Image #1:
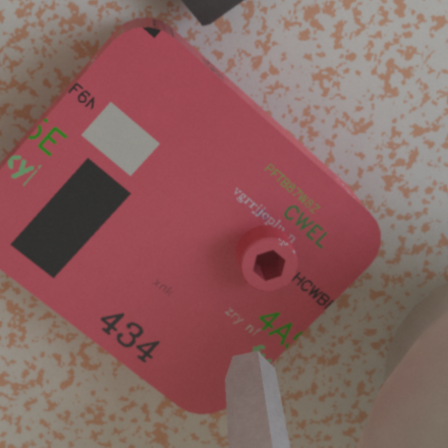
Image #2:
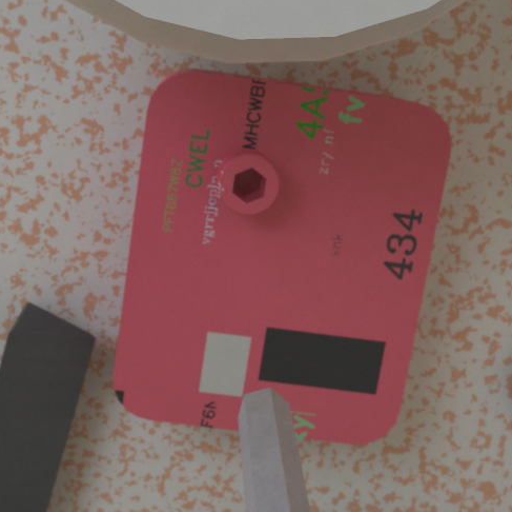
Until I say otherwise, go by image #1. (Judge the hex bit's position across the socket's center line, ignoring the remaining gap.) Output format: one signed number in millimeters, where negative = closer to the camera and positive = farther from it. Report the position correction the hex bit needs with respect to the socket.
16
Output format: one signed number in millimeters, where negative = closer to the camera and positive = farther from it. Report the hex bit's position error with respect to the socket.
-16
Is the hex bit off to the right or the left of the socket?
It's off to the left.
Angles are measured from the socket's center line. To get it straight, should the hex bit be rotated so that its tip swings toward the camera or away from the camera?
Toward the camera
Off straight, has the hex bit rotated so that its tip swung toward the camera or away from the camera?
Away from the camera
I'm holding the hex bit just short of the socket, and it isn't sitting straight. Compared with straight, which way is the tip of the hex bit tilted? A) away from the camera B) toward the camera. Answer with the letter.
A
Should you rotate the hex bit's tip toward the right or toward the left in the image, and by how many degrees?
Toward the left, 3°
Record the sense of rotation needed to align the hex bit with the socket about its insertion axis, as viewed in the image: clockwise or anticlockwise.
anticlockwise
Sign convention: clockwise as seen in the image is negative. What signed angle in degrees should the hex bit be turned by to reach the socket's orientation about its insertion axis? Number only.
5
